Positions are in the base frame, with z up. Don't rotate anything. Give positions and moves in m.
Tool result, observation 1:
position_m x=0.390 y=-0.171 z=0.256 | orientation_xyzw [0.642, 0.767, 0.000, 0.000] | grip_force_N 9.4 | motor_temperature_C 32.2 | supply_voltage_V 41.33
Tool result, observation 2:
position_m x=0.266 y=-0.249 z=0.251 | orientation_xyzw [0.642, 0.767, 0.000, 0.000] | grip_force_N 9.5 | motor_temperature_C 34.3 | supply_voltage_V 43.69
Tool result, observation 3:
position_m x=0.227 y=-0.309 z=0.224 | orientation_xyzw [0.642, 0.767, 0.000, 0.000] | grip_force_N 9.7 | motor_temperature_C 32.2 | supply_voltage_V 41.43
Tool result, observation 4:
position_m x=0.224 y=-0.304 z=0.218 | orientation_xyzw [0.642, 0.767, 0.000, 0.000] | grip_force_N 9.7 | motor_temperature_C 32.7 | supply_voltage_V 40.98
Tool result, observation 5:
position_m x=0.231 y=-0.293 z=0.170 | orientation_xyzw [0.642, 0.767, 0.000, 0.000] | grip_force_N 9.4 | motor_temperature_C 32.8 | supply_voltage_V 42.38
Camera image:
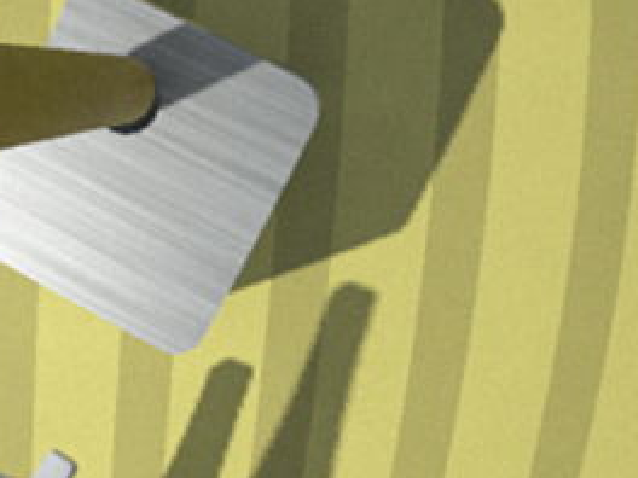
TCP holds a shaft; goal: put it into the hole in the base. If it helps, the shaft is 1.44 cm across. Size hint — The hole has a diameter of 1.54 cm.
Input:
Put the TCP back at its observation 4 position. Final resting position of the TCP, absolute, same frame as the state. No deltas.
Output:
x=0.224 y=-0.304 z=0.218
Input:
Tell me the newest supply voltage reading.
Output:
42.38 V
